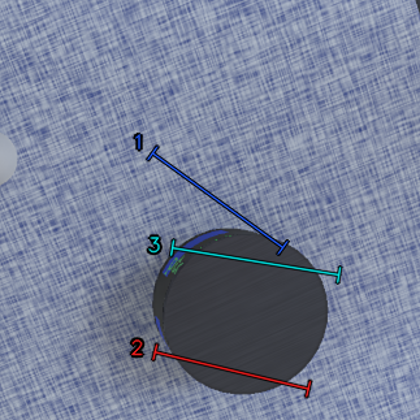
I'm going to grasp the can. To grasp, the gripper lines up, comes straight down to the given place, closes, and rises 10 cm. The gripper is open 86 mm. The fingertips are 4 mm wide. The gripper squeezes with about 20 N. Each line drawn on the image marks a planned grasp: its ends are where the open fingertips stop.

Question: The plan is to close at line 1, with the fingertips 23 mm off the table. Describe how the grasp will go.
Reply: A finger hits the can on the way in.
